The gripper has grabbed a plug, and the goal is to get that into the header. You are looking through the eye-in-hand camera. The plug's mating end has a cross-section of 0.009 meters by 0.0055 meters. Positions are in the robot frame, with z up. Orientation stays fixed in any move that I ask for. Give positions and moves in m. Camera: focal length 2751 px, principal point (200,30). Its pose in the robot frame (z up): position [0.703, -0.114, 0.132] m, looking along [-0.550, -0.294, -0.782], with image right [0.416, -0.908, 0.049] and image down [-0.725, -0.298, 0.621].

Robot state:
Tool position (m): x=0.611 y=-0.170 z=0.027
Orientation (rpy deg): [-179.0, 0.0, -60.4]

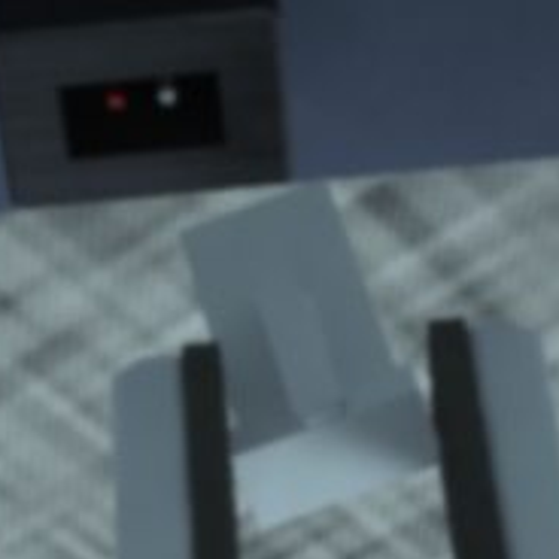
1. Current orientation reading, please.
[-179.0, 0.0, -60.4]
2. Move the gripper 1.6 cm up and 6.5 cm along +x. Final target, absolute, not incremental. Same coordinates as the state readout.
x=0.676 y=-0.170 z=0.043
